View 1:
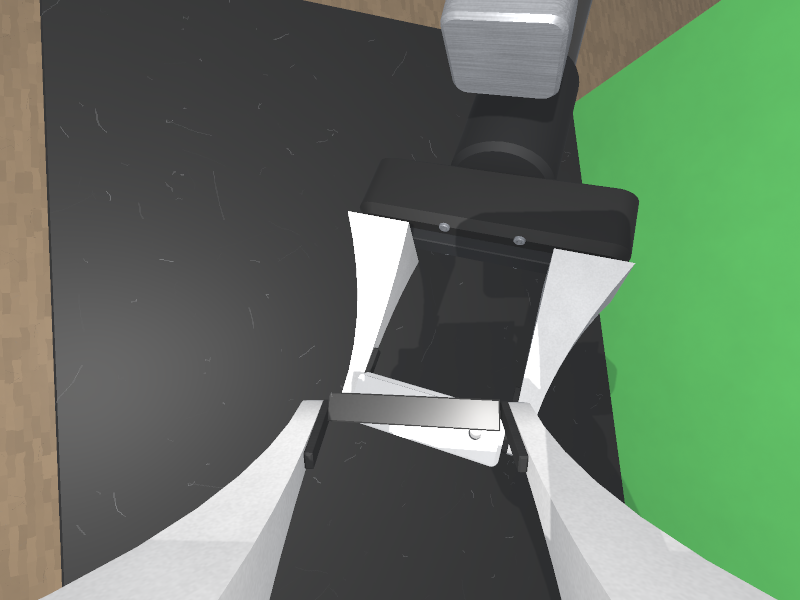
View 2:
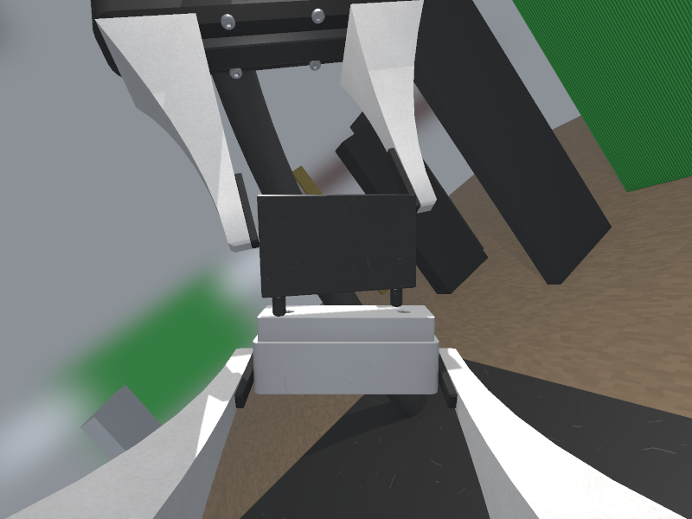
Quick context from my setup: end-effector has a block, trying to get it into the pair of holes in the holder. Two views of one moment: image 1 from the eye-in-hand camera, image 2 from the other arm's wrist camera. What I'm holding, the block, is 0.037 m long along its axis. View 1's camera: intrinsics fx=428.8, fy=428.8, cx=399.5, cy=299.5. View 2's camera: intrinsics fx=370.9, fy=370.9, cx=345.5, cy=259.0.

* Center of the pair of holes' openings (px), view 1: (422, 416)
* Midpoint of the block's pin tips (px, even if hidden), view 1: (429, 409)
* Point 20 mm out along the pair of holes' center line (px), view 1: (411, 417)
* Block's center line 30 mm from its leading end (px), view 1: (414, 410)
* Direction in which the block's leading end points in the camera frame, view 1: [0.21, 0.24, 0.95]
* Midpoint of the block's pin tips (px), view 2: (340, 310)
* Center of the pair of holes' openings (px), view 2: (346, 311)
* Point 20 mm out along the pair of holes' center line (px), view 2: (346, 250)
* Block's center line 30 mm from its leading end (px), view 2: (338, 216)
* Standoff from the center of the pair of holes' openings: 1.0 mm
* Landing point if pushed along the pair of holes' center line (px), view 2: (340, 313)
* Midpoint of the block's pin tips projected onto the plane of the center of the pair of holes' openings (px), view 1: (429, 409)
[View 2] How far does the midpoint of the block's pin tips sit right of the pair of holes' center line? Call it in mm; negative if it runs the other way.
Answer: -1.9
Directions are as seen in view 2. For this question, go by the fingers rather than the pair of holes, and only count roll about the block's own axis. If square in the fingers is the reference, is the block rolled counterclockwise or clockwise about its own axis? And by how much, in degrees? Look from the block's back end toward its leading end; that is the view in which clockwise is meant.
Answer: Clockwise, 2°
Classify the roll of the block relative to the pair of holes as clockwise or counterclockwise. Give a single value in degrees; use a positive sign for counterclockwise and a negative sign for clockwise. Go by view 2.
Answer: 14
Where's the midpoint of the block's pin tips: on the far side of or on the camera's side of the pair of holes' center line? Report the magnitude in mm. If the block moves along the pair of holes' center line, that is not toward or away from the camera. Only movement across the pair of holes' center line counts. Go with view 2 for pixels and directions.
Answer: Camera's side, 3.1 mm
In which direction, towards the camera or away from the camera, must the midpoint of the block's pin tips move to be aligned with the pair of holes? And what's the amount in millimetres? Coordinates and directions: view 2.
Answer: Away, 3.1 mm
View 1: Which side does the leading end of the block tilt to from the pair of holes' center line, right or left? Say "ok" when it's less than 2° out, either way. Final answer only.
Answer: ok
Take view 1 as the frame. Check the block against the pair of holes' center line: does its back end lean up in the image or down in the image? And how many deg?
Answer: 0°
